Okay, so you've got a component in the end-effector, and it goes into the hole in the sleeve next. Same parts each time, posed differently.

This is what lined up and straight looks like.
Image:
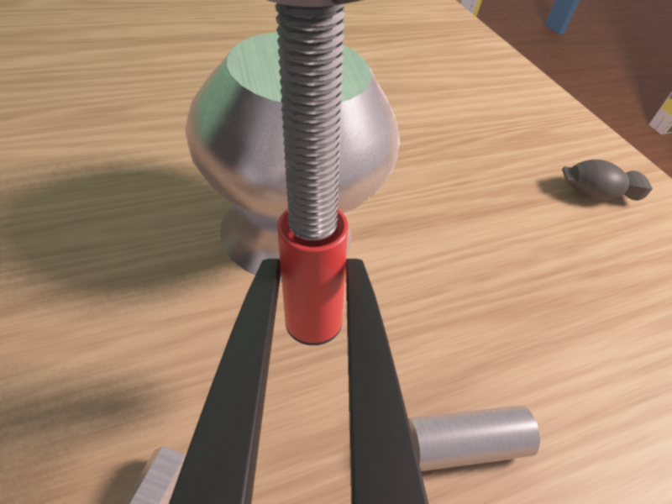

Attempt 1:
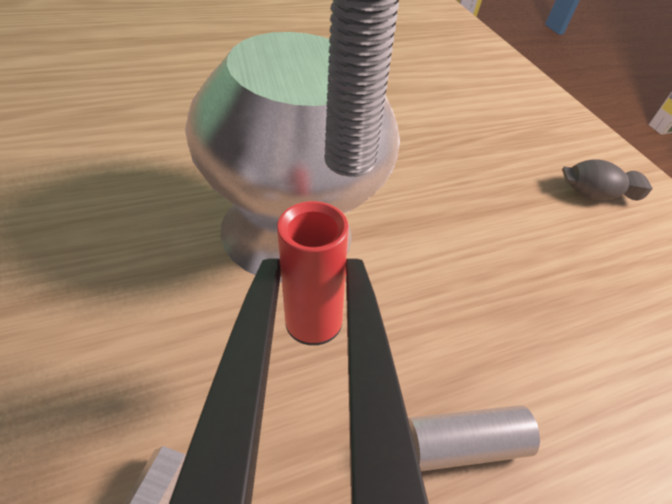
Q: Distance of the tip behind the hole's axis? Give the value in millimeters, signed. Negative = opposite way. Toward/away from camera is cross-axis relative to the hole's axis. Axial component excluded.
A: 6
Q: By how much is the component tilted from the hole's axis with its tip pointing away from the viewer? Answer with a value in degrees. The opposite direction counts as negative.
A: 2.7
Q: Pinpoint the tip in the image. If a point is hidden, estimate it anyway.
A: (349, 160)
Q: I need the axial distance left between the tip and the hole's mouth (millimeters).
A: 22 mm
